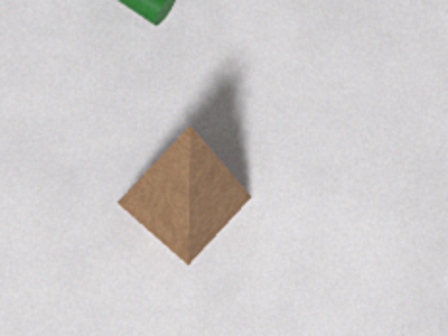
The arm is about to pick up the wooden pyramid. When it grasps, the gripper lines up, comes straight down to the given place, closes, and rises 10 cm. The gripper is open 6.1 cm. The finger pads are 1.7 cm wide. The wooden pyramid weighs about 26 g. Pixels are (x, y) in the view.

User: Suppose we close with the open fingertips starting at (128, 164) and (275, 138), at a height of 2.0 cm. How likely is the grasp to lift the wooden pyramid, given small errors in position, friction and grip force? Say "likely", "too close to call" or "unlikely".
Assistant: too close to call
